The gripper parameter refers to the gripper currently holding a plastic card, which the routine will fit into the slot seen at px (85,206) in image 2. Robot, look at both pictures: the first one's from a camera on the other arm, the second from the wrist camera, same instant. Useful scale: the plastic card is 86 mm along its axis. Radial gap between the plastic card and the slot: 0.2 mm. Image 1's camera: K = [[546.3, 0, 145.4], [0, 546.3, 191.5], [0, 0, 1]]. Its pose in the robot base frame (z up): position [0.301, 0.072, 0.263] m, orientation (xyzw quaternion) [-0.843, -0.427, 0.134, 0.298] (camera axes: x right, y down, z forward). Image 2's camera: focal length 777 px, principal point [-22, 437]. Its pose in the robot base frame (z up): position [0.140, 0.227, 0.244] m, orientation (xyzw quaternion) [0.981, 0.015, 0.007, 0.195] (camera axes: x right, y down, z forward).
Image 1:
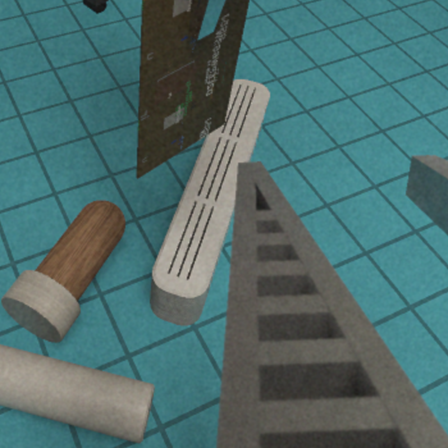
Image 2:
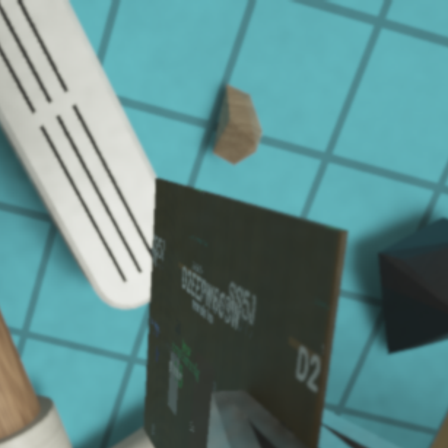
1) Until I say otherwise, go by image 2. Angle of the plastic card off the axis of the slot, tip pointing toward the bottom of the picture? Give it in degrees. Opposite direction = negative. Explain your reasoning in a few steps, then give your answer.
Tip at [150, 310]
50 mm back along its center line: [217, 381]
If it were straight, that would be at [219, 385]
The difference has a component of 3.4 px toward the top of the picture
At about 6.21 px/mm, that's 3.4 / 6.21 = 0.5 mm
Its back end leans asin(0.5 / 50) = 1° that way, so its tip points toward the bottom of the picture
Answer: 1
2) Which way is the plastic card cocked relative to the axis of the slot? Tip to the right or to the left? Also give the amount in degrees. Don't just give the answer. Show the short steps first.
Tip at [150, 310]
50 mm back along its center line: [217, 381]
If it were straight, that would be at [219, 385]
The difference has a component of 2.2 px to the left
At about 6.47 px/mm, that's 2.2 / 6.47 = 0.3 mm
Its back end leans asin(0.3 / 50) = 0° that way
Answer: 0 degrees
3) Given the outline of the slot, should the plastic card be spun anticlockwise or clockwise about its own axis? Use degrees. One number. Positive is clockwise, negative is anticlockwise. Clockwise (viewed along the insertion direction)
-30
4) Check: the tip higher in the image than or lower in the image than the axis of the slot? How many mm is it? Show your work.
Tip at [150, 310], slot at [85, 206]
Gap along the axis ≈ 85.1 mm
Pushed straight in, it lands at [93, 248]
Its miss has a component of 41.5 px toward the bottom of the picture
Scale that way ≈ 3.3 px/mm
Offset = 41.5 / 3.3 = 12.6 mm
Answer: 12.6 mm lower
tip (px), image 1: [182, 150]
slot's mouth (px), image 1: [183, 235]
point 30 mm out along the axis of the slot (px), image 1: [187, 204]
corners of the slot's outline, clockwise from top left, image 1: [194, 201], [196, 202], [170, 272], [168, 271]
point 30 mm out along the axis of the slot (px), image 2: [99, 218]
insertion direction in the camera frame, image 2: [-0.01, -0.38, 0.92]
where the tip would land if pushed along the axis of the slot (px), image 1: [170, 250]
